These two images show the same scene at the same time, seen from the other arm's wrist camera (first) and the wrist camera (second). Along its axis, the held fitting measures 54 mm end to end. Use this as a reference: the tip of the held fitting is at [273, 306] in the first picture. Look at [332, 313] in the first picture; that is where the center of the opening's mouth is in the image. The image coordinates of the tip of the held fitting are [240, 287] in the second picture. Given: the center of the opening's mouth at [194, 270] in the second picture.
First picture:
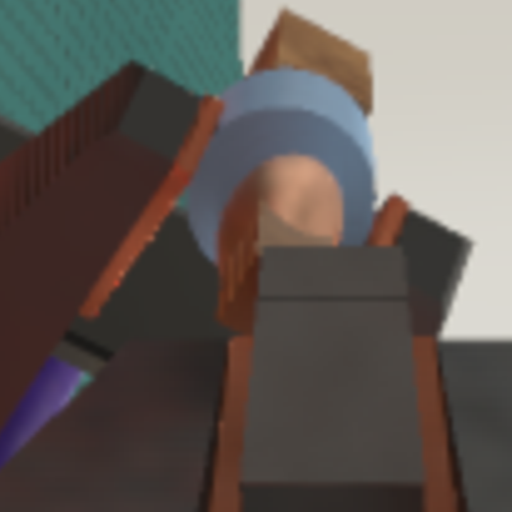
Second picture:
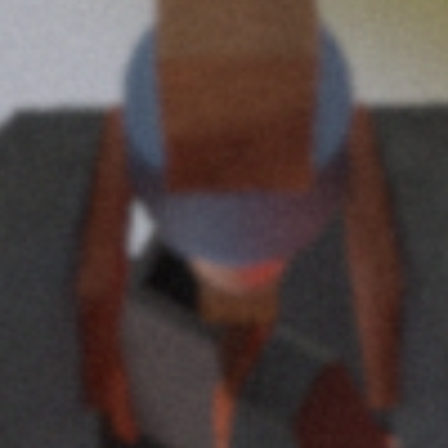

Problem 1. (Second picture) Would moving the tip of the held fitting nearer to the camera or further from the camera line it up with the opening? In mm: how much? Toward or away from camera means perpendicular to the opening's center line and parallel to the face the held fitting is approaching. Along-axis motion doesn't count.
further, 1.7 mm

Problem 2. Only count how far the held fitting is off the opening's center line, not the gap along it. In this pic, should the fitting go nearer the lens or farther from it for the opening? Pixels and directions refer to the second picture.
Farther

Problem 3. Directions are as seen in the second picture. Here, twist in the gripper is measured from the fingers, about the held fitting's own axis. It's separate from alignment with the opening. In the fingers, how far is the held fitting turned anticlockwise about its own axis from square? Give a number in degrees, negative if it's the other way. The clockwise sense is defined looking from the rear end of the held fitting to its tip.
0

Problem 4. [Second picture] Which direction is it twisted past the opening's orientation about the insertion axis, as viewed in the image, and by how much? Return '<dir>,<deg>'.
counterclockwise,29

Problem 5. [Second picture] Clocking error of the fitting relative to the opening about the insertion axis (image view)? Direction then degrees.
CCW 29 deg
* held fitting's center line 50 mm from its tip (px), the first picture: [288, 108]
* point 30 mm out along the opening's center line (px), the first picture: [332, 180]
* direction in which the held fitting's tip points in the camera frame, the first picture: [0.00, 0.29, -0.96]
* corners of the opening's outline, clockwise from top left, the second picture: [178, 217], [250, 254], [210, 323], [137, 286]
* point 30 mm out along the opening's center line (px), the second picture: [182, 105]
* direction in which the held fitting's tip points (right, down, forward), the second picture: [0.01, 0.51, 0.86]
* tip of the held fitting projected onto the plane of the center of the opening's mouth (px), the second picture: [240, 287]
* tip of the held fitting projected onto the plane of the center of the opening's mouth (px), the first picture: [273, 307]

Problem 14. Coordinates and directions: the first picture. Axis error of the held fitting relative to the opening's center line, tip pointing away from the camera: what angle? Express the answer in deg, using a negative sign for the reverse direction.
0
